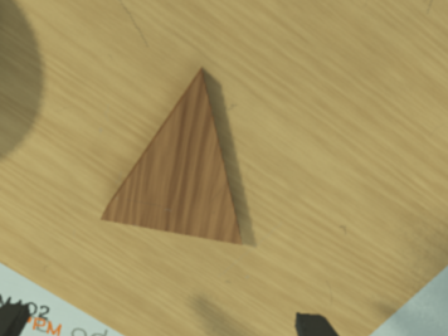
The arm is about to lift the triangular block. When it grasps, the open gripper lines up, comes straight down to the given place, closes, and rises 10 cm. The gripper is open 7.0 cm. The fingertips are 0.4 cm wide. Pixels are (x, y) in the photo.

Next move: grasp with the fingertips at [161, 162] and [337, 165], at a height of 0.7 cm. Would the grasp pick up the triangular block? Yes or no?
No
